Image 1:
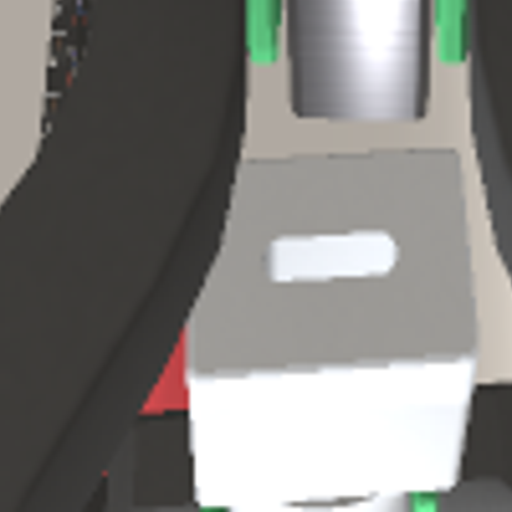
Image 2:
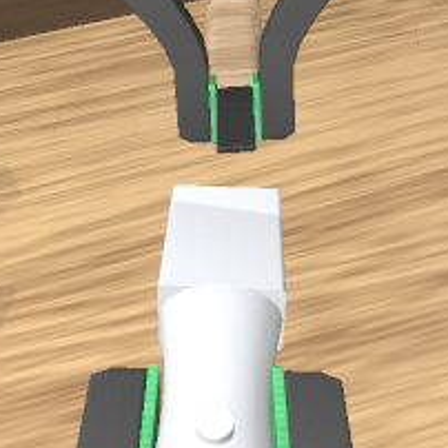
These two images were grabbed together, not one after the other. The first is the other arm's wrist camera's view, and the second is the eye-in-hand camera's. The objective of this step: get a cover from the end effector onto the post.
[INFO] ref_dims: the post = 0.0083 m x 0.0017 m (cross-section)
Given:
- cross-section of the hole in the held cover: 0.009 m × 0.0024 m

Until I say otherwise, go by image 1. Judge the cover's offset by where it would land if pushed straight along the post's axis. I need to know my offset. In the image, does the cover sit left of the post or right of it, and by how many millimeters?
Left of it, 2.1 mm
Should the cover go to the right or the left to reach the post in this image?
The right
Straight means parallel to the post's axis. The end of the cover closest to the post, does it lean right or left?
It leans right.
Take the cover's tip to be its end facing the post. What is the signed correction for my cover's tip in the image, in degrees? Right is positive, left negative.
-1.7°
